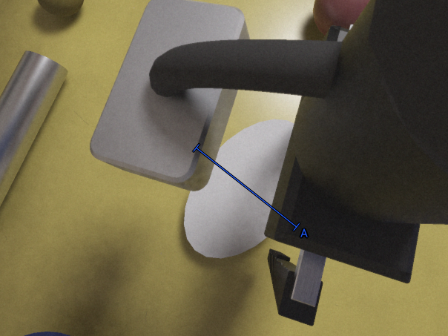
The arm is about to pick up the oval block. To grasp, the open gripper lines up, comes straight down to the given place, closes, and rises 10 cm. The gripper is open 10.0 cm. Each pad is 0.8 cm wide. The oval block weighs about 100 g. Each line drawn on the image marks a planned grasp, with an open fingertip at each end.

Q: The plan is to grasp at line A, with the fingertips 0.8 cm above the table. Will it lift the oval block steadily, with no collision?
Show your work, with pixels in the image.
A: Open fingertips: (196, 147) and (296, 226)
Way in: clear.
The fingers overlap it by 0.8 cm from their tips.
Width at the pads: 7.3 cm
Once gripped, the pads press on it head-on.
Weight: about 100 g
Center of mass: (248, 186), 0.3 cm horizontally from the middle of where it's gripped
The pads can hold that.
Answer: Yes
